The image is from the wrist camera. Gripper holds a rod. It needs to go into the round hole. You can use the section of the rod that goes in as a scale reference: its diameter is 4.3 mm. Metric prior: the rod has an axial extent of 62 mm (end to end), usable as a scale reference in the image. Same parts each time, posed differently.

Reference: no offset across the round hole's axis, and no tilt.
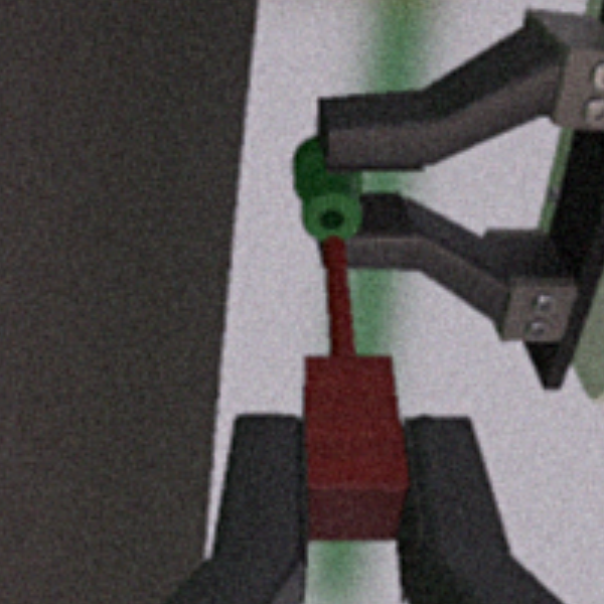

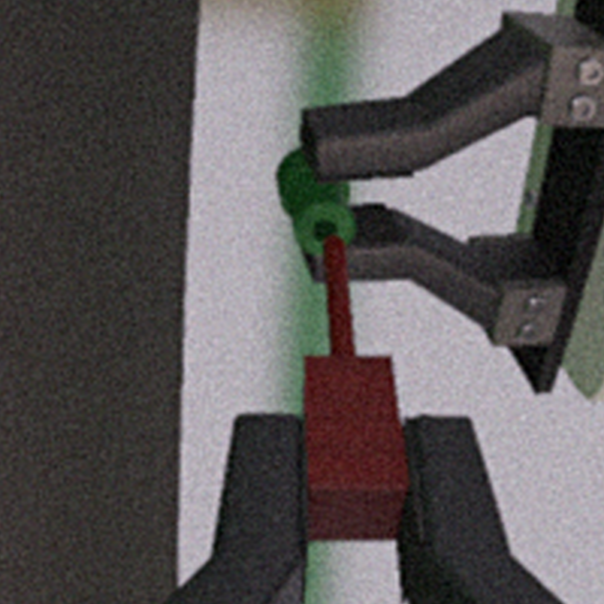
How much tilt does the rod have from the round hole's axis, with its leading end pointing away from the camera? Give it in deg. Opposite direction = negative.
-1

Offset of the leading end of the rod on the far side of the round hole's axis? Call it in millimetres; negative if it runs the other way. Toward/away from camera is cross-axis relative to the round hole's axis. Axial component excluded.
0.4

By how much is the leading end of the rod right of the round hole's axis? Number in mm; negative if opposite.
1.0
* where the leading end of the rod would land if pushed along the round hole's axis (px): [330, 231]

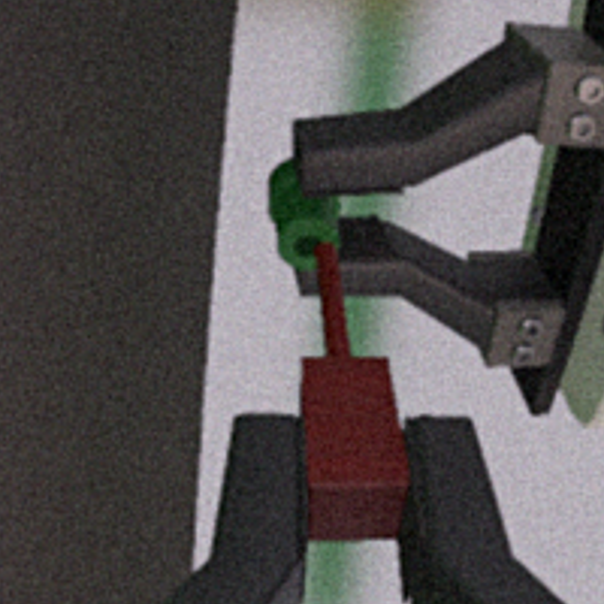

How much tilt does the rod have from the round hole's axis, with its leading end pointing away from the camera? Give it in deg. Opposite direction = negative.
0

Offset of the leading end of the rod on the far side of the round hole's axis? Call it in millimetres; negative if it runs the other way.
1.1

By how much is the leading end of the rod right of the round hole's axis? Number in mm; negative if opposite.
3.2
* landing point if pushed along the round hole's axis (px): [325, 249]

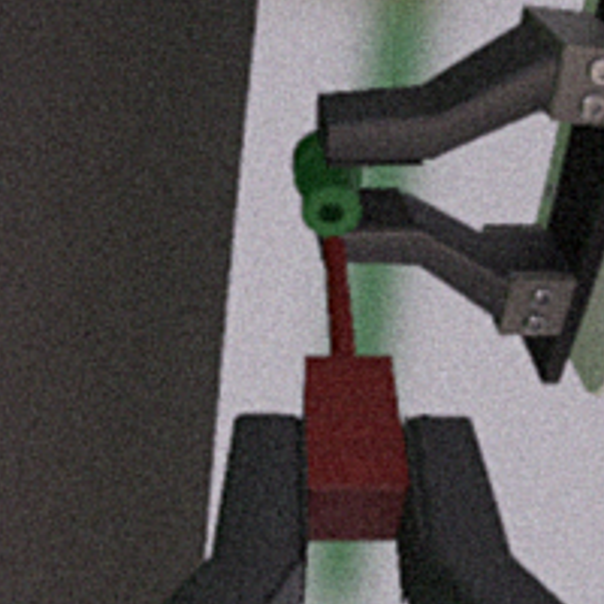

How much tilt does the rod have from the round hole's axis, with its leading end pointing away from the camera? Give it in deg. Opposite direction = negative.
0

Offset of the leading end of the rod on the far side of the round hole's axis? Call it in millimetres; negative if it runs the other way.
0.1

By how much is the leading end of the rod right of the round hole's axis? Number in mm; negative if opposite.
0.0
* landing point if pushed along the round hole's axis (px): [330, 213]

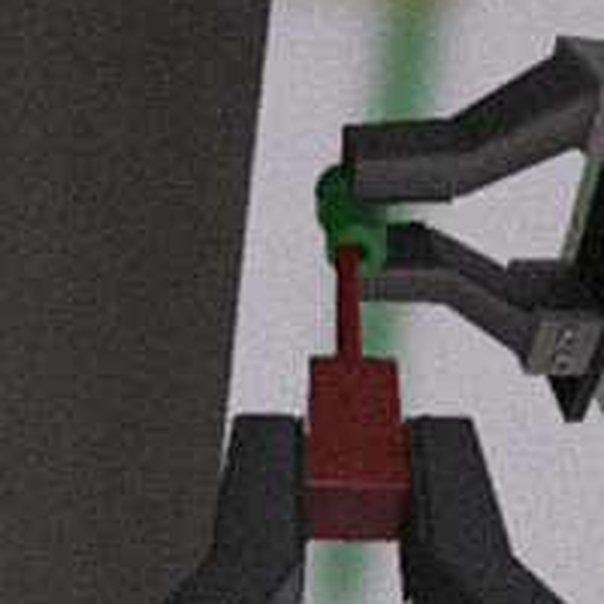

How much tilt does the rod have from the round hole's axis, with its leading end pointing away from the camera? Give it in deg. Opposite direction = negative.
2

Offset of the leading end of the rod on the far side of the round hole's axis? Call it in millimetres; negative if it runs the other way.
-0.9

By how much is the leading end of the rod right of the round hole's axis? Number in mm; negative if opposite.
-2.1
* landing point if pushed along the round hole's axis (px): [345, 250]

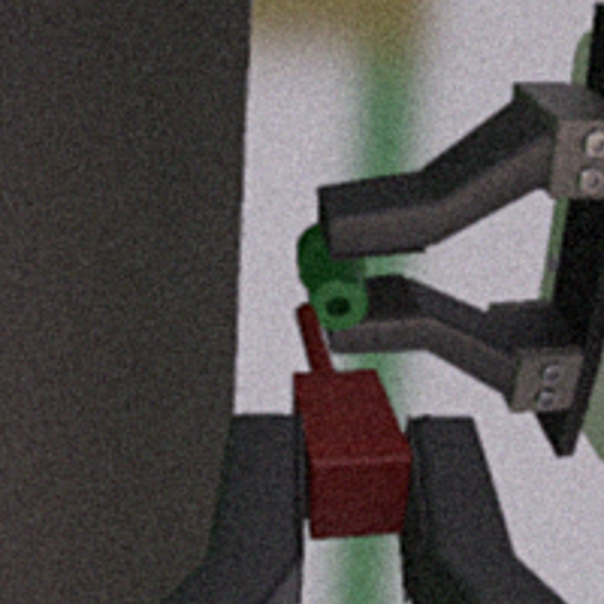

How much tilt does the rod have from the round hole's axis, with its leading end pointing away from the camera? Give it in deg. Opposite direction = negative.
10

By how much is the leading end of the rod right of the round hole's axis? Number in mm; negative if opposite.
-6.8
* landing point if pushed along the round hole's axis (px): [304, 308]

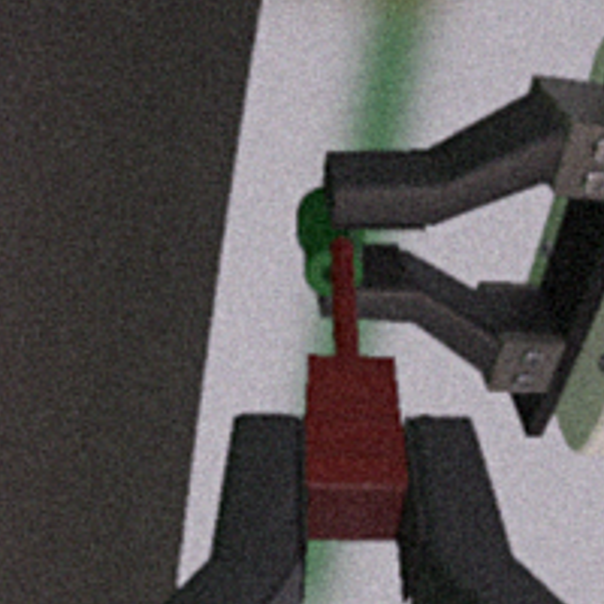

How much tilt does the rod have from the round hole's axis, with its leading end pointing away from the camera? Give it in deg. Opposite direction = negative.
0

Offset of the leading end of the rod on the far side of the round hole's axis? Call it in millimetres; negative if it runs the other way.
-11.0

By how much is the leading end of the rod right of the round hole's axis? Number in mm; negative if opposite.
1.9
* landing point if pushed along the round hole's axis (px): [339, 230]

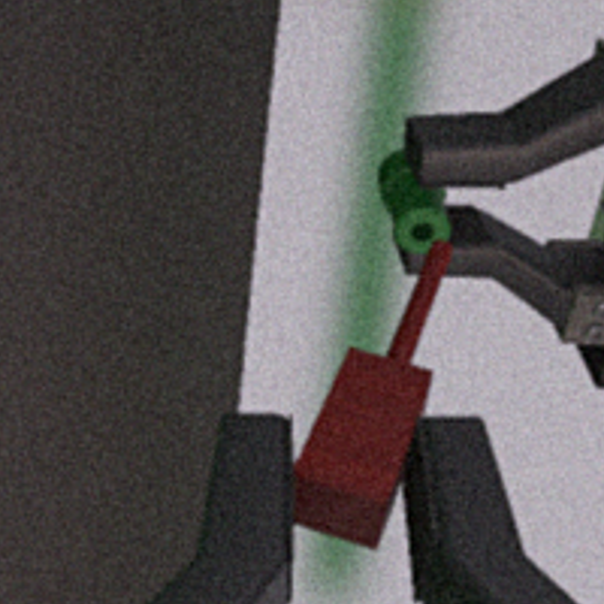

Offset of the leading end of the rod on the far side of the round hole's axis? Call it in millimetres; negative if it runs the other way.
-9.7

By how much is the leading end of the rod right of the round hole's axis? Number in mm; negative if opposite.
3.0
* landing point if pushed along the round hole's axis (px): [427, 192]
